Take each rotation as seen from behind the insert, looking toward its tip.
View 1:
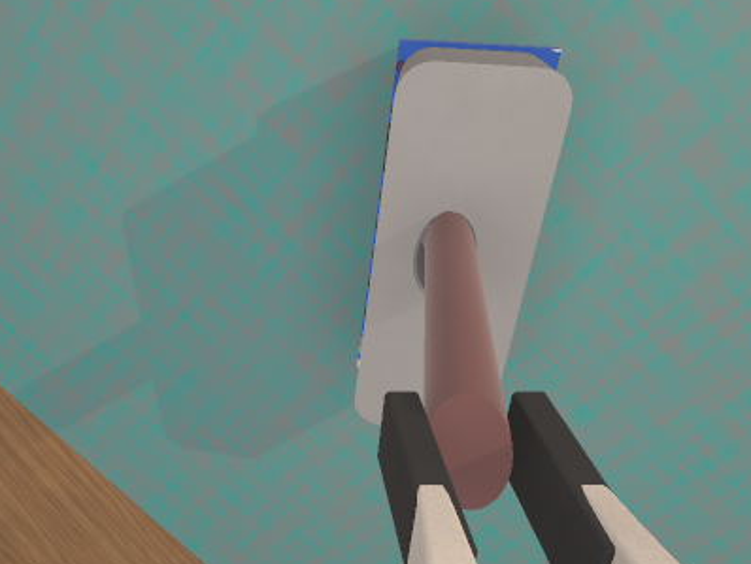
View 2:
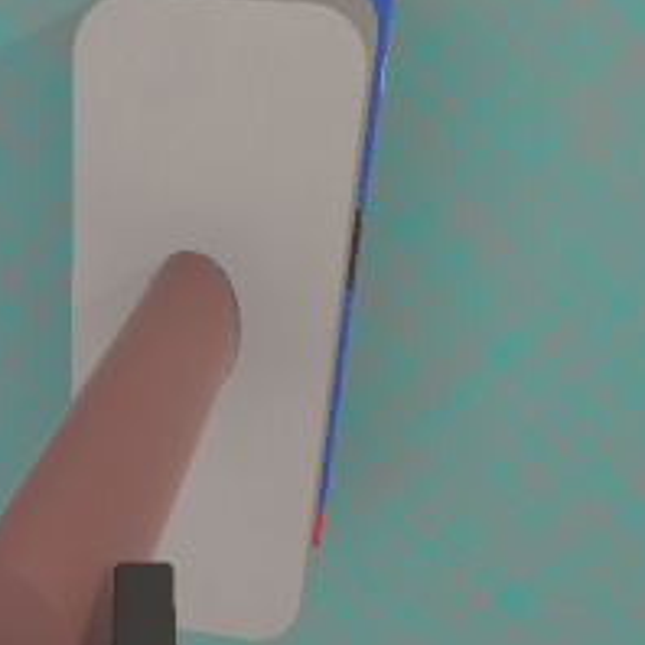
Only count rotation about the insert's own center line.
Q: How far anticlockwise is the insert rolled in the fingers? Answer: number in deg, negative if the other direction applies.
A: 12
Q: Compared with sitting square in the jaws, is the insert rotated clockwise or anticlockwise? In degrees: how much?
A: 12° anticlockwise
